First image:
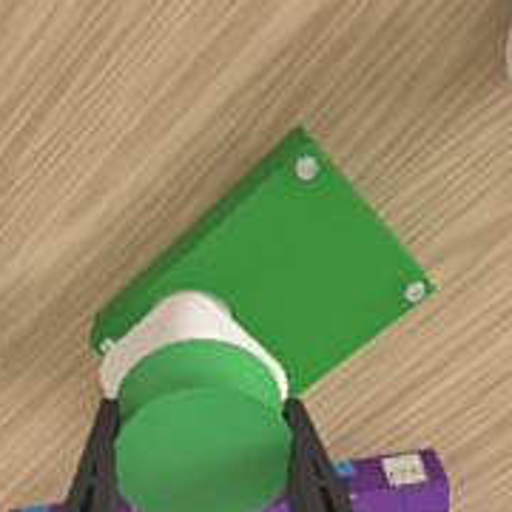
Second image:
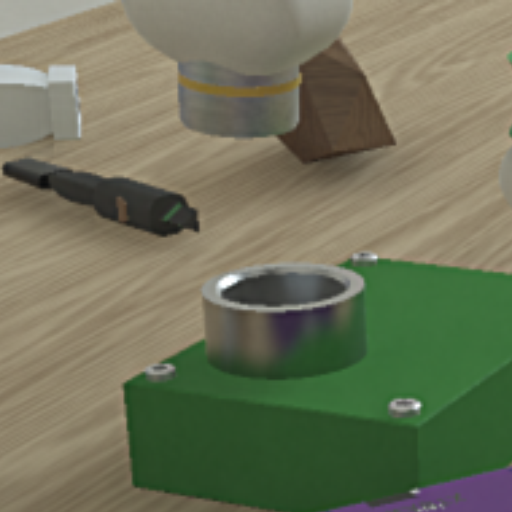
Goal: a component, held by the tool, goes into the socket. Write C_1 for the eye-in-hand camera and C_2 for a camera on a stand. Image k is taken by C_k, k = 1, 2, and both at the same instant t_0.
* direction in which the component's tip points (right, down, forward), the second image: [-0.06, 0.88, 0.47]
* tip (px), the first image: [188, 328]

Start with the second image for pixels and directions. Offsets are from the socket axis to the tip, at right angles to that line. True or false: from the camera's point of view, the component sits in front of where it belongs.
False
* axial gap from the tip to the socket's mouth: 28.6 mm
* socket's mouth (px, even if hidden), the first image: [190, 355]
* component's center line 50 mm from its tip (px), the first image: [201, 441]
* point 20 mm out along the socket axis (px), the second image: [276, 189]
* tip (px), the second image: [239, 122]
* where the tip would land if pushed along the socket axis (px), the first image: [188, 285]
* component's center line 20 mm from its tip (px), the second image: [238, 25]
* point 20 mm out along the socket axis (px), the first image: [191, 387]

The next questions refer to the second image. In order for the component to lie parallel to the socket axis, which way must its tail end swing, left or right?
left

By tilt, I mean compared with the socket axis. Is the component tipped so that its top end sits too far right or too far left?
right
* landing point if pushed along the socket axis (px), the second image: [248, 256]
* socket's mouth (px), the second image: [283, 286]
